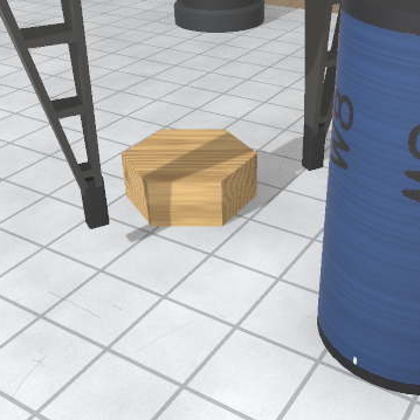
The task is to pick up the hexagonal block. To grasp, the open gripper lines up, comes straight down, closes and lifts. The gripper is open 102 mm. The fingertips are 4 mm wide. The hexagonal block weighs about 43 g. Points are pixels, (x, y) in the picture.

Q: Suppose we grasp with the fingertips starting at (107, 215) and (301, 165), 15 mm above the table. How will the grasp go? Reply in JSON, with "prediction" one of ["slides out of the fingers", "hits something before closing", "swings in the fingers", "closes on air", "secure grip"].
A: {"prediction": "slides out of the fingers"}
